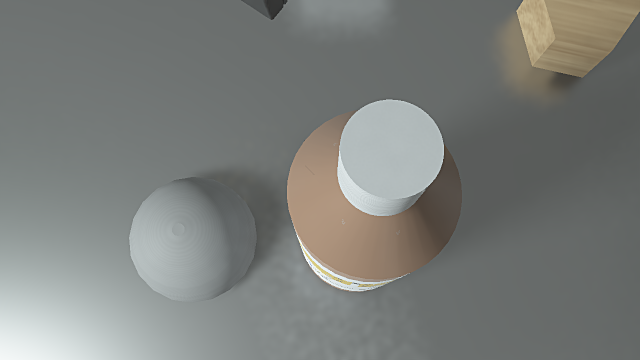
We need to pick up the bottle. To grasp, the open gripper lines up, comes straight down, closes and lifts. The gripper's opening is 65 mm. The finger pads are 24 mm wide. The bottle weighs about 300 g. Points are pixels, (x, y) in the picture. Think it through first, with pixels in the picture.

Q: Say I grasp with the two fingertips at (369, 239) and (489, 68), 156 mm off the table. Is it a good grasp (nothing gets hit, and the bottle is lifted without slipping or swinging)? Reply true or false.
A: Way in: clear.
The fingers overlap it by 14 mm from their tips.
Width at the pads: 28 mm
Once gripped, the pads press on it head-on.
Weight: about 300 g
Center of mass: (364, 214), 7 mm horizontally from the middle of where it's gripped
The pads can hold that.
Answer: true
